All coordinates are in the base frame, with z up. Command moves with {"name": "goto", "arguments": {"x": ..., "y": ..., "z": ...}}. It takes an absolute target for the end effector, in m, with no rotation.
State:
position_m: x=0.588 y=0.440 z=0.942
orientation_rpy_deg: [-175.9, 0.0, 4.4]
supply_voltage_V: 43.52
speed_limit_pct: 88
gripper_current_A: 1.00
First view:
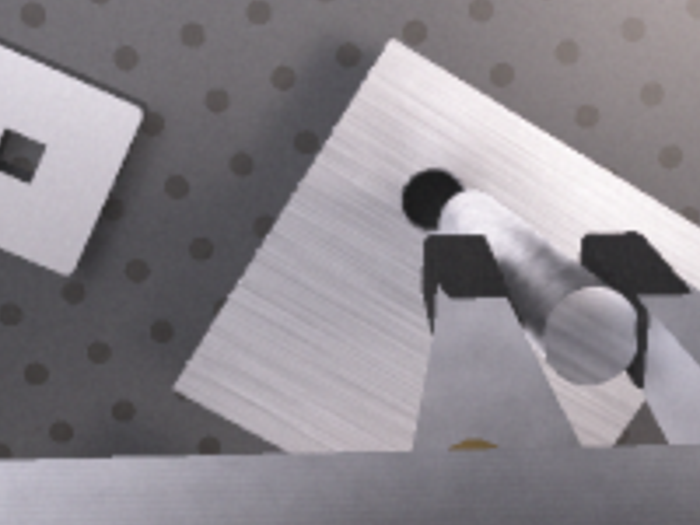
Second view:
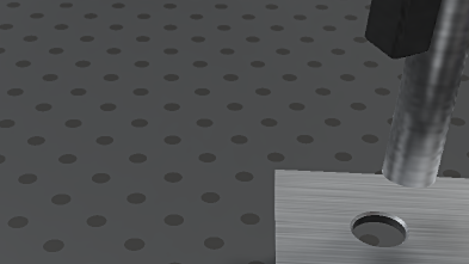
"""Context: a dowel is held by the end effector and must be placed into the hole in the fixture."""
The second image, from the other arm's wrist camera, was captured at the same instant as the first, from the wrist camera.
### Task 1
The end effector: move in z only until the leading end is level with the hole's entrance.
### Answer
{"name": "goto", "arguments": {"x": 0.588, "y": 0.440, "z": 0.930}}
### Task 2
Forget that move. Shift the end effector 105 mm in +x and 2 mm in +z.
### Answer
{"name": "goto", "arguments": {"x": 0.693, "y": 0.440, "z": 0.944}}
